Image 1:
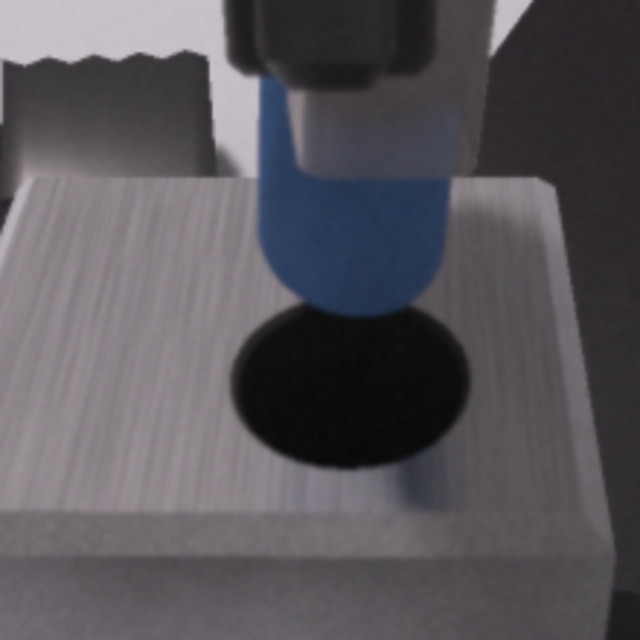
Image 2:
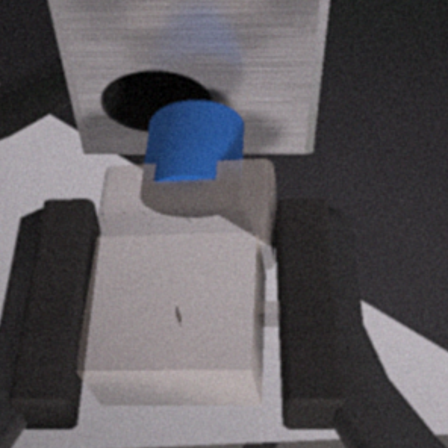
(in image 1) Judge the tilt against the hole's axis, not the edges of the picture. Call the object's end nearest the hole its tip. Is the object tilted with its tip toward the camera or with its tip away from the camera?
It's tilted 3° with its tip away from the camera.
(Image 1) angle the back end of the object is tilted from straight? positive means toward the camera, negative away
+3°
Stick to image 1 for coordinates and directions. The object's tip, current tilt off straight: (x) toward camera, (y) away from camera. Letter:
y
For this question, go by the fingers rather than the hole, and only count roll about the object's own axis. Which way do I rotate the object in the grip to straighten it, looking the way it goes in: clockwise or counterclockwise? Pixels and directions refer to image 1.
clockwise
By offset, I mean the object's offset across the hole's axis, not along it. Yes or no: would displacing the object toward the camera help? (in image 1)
Yes
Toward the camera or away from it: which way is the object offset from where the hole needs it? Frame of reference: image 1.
Away
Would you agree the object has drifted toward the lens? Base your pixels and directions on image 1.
No
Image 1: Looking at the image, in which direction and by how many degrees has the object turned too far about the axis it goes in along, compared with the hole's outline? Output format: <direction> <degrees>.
counterclockwise 7
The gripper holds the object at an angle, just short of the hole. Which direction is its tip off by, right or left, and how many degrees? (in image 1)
Left, 4 degrees
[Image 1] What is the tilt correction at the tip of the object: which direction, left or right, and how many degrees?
Right, 4°
